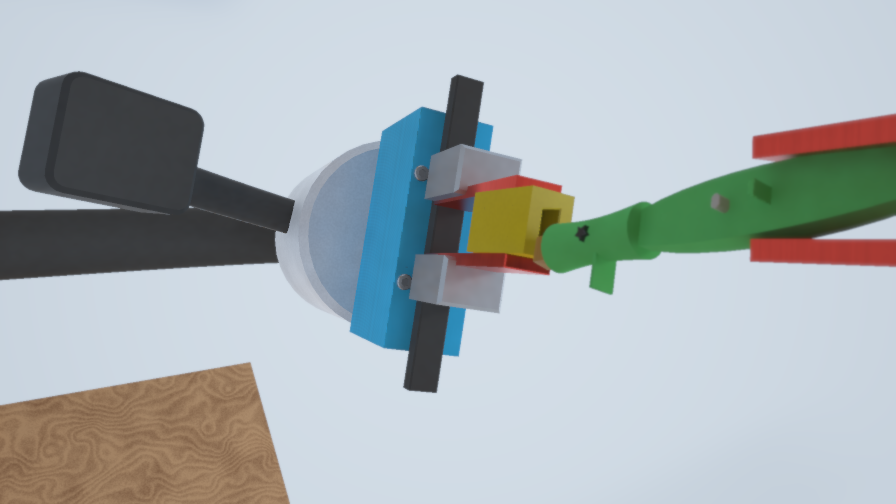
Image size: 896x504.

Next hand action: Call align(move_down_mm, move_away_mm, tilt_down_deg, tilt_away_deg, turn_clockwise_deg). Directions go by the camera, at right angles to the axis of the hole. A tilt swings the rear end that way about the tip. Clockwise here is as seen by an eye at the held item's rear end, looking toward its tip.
align(-6.1, 3.3, 9, -2, -7)

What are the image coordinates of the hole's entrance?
(549, 224)

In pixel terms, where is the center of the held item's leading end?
(541, 252)

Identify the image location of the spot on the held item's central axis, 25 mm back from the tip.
(629, 234)

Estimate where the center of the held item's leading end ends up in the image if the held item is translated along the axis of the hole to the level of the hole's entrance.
(537, 252)

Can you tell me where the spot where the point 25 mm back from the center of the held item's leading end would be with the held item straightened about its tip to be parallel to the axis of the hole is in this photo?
(626, 254)
